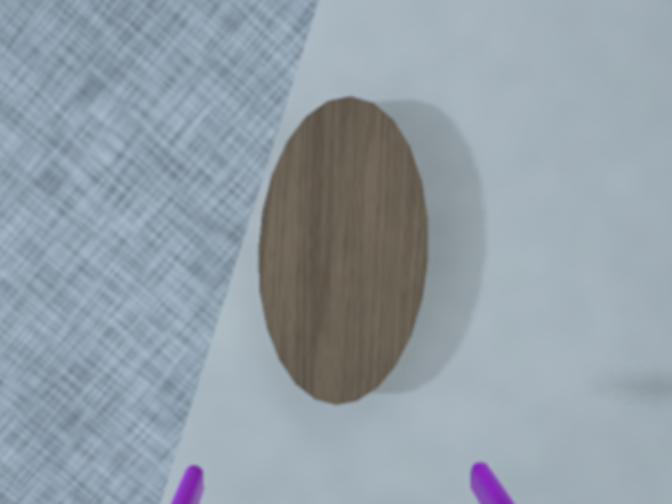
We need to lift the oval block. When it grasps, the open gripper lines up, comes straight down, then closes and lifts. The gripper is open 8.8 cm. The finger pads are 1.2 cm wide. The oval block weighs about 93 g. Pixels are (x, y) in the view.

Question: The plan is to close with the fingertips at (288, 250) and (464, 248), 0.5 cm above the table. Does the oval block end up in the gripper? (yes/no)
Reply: no
